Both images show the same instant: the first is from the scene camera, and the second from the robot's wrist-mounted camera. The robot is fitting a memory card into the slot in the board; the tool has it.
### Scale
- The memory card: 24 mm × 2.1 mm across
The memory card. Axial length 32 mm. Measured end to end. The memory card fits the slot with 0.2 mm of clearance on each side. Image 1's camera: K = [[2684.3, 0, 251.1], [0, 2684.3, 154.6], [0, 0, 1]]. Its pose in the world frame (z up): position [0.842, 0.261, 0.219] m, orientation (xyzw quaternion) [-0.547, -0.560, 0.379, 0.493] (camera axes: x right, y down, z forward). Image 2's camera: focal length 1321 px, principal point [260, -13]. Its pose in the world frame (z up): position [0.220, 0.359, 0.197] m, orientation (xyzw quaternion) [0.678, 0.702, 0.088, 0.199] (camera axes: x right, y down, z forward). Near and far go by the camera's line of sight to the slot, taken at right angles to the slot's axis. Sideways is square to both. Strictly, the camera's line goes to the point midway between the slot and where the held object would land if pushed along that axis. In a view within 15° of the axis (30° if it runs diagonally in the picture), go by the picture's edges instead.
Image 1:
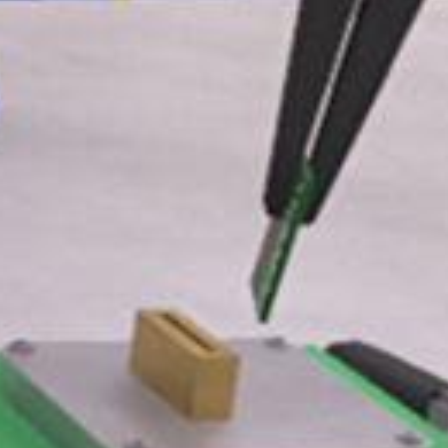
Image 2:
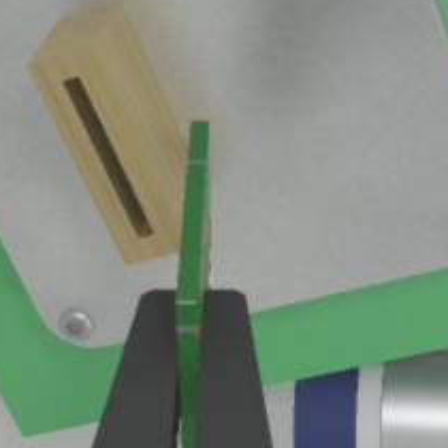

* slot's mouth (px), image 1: [187, 332]
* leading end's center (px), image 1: [257, 303]
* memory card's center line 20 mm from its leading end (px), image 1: [287, 215]
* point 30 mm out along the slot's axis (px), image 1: [206, 193]
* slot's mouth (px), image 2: [109, 159]
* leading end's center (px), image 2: [201, 202]
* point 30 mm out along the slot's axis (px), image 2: [36, 301]
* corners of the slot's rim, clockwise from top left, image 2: [62, 81], [79, 76], [154, 234], [138, 238]
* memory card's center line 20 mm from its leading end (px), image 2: [194, 314]
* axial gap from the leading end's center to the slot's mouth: 8 mm
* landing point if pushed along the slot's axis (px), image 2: [214, 169]
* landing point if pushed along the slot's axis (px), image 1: [252, 339]
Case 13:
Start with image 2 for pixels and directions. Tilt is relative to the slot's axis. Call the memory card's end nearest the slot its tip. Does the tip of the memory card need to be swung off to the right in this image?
Yes.
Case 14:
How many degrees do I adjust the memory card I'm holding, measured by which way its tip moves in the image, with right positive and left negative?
10.0°
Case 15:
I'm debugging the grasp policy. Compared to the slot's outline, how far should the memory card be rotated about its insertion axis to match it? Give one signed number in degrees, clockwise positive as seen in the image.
-22.1°
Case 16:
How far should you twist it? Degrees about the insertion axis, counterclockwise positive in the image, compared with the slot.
+22.1
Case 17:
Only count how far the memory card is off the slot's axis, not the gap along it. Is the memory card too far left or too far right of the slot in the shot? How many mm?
Right, 13 mm
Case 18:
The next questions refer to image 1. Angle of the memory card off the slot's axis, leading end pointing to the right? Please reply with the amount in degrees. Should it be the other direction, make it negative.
-9.6
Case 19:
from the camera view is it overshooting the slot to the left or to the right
to the right
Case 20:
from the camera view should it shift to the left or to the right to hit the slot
to the left
